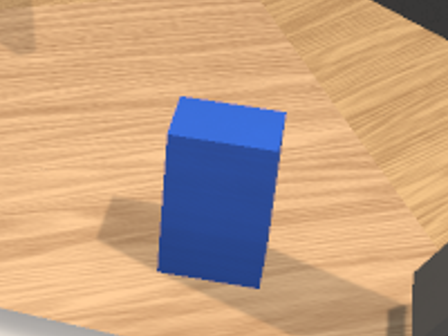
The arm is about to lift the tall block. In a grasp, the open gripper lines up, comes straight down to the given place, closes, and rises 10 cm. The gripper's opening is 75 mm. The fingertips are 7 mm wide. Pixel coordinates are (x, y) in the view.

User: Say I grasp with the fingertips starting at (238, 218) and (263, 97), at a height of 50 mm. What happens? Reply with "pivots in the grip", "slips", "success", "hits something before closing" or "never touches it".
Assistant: success
